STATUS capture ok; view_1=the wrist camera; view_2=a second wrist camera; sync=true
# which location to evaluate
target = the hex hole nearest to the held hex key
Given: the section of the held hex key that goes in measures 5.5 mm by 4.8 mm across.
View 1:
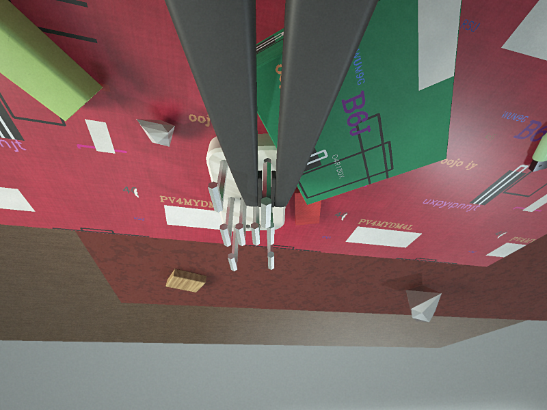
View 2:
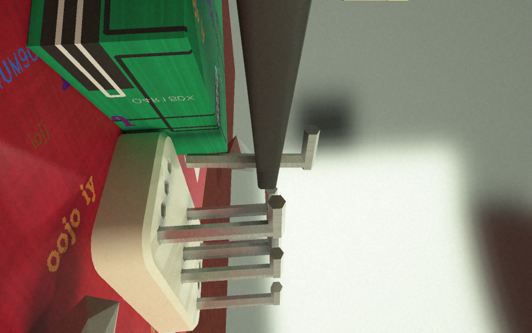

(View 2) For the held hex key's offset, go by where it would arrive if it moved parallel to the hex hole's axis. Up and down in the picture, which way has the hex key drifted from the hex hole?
Up
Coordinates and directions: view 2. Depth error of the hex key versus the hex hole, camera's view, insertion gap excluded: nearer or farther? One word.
nearer
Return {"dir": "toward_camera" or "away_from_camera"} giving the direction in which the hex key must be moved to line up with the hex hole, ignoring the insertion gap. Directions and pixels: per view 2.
{"dir": "away_from_camera"}
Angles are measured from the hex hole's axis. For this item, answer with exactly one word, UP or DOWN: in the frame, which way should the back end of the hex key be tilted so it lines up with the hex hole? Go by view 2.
UP
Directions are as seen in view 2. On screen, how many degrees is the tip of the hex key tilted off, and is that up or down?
3°, up
